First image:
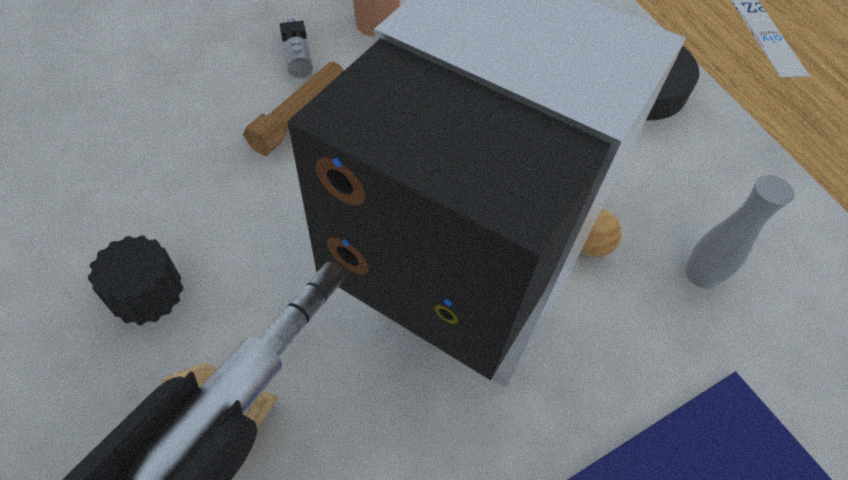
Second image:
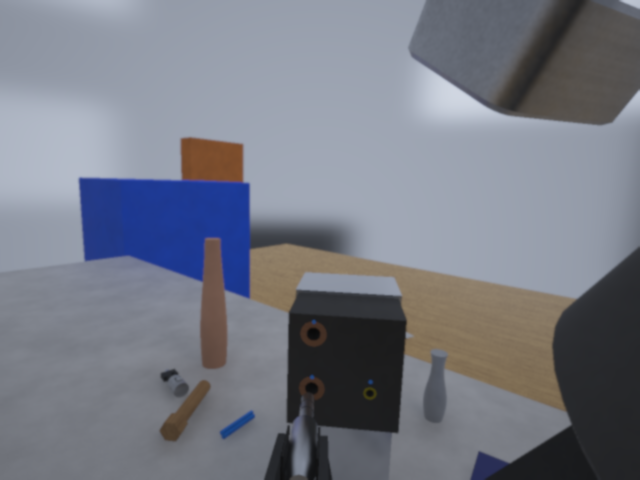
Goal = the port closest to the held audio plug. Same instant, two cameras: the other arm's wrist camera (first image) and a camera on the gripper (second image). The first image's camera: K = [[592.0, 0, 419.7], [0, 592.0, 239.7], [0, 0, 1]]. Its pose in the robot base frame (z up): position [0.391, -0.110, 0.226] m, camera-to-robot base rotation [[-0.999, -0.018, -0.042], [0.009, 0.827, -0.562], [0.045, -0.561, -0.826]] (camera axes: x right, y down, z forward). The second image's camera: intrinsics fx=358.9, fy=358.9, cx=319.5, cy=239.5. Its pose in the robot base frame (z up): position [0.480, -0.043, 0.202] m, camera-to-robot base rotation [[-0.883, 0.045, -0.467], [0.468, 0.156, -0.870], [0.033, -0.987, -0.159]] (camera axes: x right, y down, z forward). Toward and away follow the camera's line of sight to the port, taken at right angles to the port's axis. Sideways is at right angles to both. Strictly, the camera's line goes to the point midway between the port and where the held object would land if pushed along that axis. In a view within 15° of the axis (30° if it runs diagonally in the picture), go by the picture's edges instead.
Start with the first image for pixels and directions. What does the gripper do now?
Swing the held audio plug's rear end 12° away from the camera, pivoting on its tip. Shift the held audio plug 0.4 cm toward the camera. Then slide it straight in.

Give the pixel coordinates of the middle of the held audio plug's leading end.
(336, 269)

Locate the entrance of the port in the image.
(347, 256)

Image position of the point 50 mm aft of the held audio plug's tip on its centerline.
(199, 427)

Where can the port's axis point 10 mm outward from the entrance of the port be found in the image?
(323, 284)

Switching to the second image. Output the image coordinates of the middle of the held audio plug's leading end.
(308, 398)

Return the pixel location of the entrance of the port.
(311, 388)

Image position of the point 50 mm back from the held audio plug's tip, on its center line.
(302, 455)

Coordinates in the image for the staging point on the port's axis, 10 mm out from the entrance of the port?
(309, 400)

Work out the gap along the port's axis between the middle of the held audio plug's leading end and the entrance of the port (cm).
0.3 cm

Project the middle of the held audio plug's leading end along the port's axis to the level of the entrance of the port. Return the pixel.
(308, 394)

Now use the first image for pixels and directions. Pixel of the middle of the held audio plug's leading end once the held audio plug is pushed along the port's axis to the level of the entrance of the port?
(343, 260)

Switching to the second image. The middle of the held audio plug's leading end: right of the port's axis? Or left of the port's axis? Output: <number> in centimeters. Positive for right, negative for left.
-0.1

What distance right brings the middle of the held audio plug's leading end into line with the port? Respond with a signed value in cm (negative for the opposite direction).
0.1
